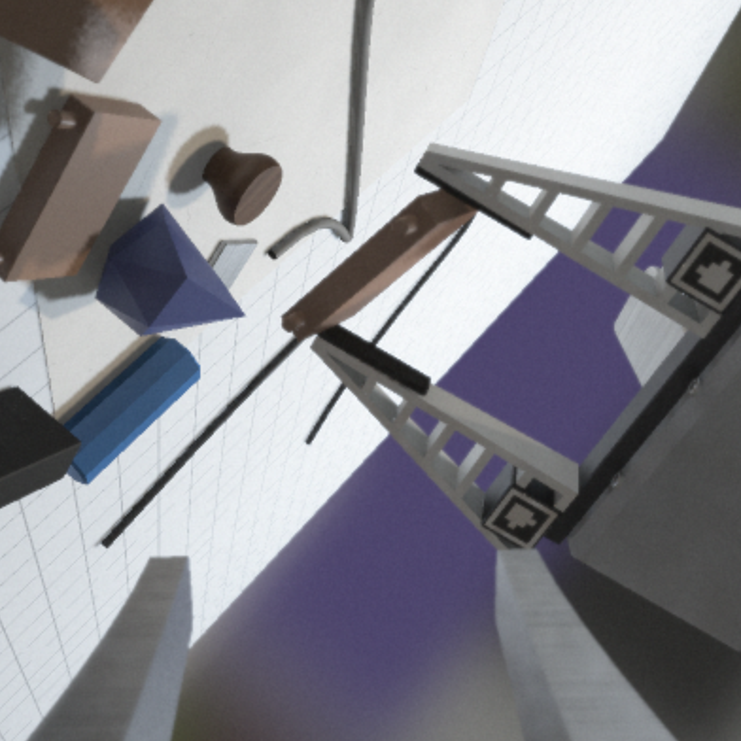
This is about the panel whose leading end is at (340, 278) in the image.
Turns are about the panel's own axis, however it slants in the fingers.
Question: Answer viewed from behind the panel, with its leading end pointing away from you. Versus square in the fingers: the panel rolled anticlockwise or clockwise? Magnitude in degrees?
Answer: 17° anticlockwise
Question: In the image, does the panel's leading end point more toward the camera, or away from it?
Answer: Toward
